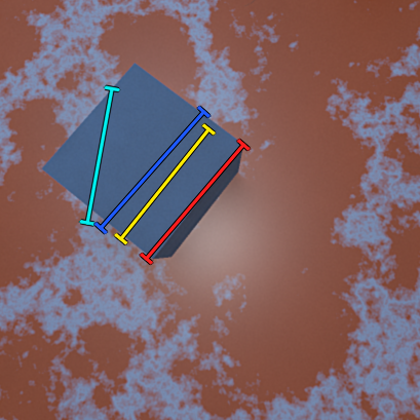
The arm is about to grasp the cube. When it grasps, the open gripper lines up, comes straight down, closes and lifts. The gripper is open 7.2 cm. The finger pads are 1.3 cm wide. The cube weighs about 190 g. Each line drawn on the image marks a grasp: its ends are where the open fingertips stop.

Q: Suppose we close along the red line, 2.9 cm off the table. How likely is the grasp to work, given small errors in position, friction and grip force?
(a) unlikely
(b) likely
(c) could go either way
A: b
